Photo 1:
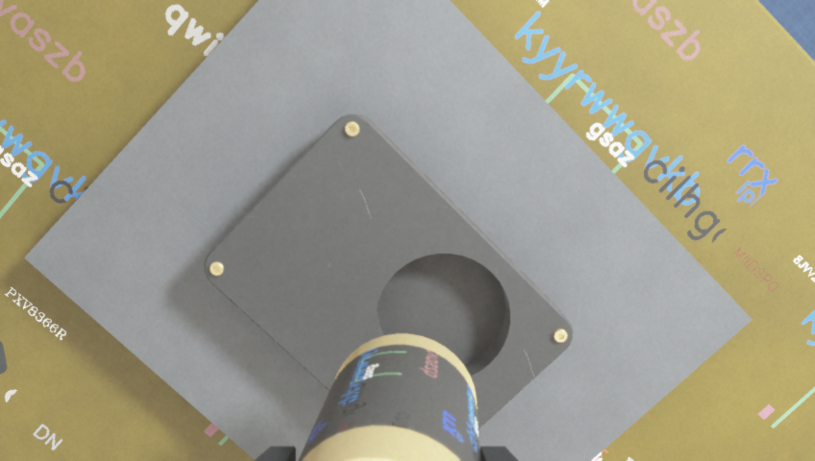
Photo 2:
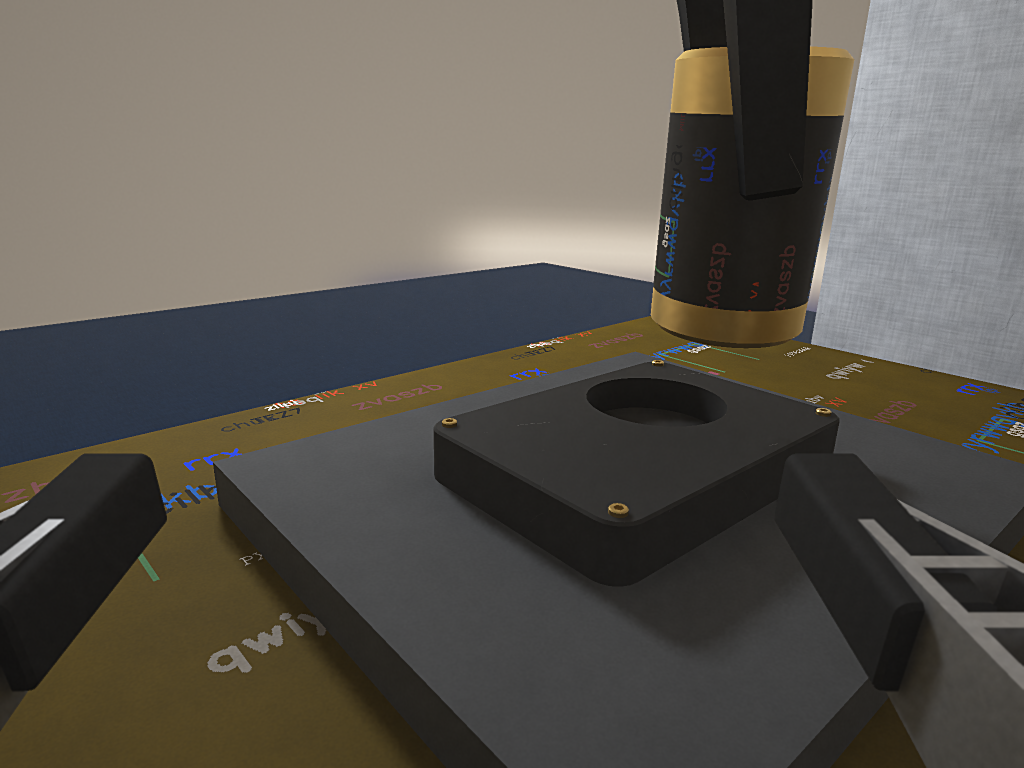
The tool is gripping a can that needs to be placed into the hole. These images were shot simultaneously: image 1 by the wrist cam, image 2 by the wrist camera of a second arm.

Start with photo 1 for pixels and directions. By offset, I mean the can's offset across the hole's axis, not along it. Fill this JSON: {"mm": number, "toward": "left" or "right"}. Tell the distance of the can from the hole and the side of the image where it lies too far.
{"mm": 14.0, "toward": "left"}
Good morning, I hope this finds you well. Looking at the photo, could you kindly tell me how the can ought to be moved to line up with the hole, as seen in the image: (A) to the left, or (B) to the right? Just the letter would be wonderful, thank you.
B
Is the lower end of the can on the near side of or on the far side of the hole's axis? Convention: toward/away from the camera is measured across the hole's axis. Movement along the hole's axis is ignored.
Far side
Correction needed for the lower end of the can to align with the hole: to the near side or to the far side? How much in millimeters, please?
14.4 mm to the near side
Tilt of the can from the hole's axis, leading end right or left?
Right
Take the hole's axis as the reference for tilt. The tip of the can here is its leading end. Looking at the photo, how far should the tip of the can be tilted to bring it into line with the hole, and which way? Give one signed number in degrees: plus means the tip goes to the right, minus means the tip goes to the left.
-4°
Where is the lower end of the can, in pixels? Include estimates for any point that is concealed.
(404, 399)
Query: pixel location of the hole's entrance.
(443, 318)
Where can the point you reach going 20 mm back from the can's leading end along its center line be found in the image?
(398, 433)
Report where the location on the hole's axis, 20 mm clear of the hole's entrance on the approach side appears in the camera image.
(447, 339)
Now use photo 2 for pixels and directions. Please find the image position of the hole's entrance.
(655, 399)
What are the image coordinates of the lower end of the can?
(723, 325)
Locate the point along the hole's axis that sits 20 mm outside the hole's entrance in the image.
(661, 339)
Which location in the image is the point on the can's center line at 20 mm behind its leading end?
(733, 257)
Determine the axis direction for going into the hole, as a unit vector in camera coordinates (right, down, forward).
[-0.02, 0.94, 0.33]
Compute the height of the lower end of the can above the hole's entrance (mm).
28.4
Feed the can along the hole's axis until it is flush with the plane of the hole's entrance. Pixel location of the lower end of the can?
(711, 416)
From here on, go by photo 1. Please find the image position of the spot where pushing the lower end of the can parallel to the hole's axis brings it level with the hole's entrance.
(404, 362)
